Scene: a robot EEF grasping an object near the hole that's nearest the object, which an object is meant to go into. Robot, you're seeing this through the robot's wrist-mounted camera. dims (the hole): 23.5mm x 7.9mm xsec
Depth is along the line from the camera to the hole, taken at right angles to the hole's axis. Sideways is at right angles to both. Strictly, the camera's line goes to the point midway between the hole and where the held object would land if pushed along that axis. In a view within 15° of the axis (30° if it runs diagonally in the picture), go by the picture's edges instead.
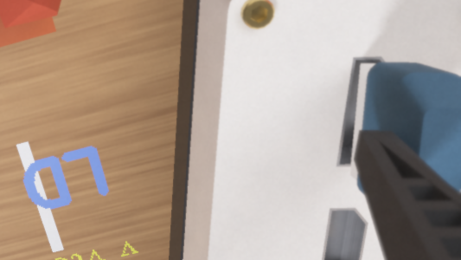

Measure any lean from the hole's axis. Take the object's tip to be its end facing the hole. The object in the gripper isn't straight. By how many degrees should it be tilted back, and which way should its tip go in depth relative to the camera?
11°, tip toward the camera
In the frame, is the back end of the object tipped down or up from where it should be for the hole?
up
